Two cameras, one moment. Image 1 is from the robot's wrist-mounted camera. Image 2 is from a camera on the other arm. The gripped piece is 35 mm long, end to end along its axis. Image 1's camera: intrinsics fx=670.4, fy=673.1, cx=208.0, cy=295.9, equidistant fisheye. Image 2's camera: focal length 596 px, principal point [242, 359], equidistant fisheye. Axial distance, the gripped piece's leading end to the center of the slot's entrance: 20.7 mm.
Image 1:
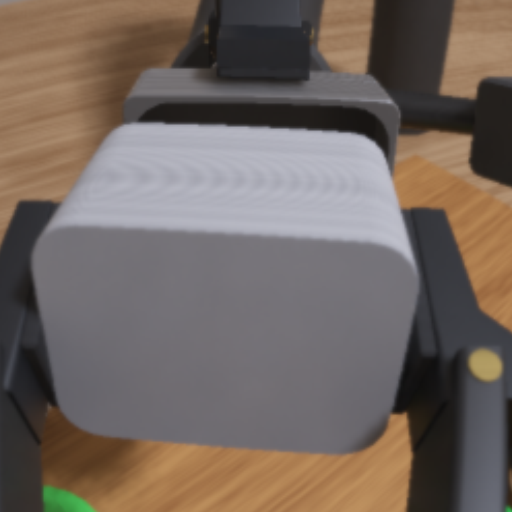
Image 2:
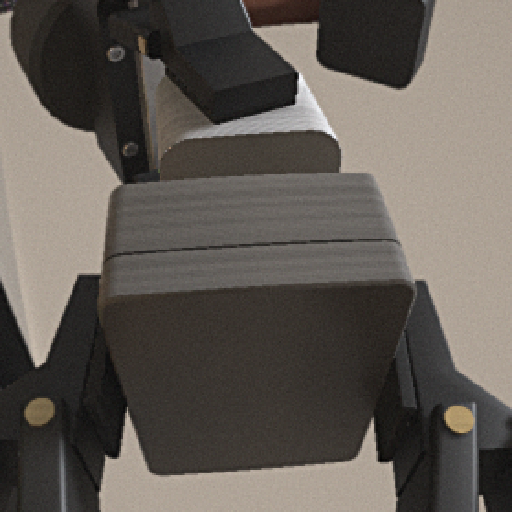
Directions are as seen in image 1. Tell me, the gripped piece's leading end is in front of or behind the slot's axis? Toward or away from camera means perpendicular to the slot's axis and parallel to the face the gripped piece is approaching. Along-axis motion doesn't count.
In front

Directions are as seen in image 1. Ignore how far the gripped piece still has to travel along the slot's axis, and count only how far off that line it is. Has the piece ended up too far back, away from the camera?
No

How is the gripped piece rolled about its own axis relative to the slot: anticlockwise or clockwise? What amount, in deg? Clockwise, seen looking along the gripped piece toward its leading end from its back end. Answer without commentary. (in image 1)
0.0 deg

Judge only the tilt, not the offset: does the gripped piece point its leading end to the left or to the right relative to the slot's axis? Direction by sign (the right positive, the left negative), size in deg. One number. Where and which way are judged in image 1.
4.7

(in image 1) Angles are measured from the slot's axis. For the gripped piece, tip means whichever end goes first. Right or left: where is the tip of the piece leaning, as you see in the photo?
right

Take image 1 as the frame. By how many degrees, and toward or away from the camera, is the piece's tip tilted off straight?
3.0 degrees, toward the camera.

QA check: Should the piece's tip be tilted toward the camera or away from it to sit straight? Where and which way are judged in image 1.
The tip should be tilted 3.0° away from the camera.

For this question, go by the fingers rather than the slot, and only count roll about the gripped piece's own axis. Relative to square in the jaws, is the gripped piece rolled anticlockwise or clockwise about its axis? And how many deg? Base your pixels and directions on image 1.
0.1 deg anticlockwise

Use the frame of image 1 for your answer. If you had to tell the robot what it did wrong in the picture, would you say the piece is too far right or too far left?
I'd say it's too far left.

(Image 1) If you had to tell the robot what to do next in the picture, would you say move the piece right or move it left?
I'd say move it right.

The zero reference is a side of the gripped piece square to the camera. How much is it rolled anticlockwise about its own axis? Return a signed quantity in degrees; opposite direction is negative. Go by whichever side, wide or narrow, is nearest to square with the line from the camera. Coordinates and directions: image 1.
6.7
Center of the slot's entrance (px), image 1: [259, 196]
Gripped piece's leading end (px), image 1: [240, 225]
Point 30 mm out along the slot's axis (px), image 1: [265, 268]
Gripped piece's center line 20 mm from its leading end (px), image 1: [230, 289]
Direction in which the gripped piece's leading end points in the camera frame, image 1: [0.12, -0.57, 0.81]
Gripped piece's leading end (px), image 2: [252, 232]
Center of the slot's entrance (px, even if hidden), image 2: [244, 291]
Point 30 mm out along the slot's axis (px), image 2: [233, 191]
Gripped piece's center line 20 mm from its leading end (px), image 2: [239, 182]
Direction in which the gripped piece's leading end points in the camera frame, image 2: [0.14, 0.76, -0.63]
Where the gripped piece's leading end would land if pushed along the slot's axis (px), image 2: [262, 304]
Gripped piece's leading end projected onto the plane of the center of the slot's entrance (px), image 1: [239, 181]

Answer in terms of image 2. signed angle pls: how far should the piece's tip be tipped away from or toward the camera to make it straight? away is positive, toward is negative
+4.2°

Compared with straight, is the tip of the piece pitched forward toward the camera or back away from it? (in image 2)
The tip is pitched forward toward the camera.
